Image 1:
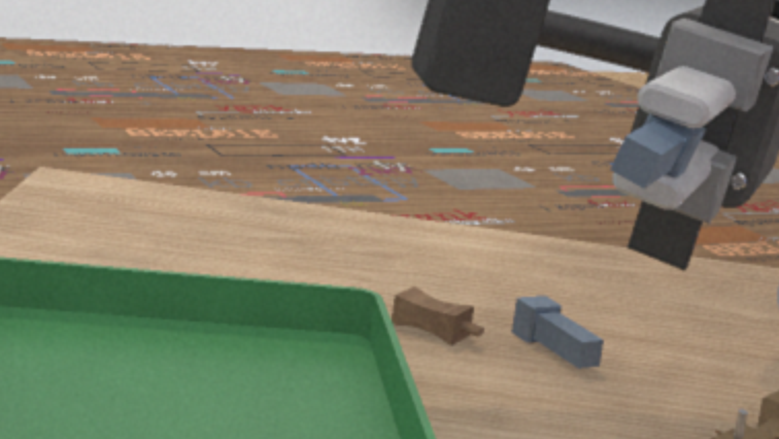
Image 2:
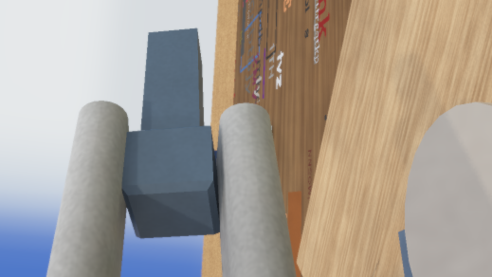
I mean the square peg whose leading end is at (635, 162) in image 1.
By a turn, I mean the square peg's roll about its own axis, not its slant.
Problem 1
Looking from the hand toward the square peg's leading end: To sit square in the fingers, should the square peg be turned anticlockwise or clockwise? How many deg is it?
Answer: Clockwise, 8 degrees

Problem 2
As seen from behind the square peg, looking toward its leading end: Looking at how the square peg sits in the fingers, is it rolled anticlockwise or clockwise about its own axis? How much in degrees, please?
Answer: Anticlockwise, 8 degrees

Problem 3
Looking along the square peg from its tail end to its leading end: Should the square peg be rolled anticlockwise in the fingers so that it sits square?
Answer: No

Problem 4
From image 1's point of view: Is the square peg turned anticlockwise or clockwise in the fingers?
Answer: Clockwise
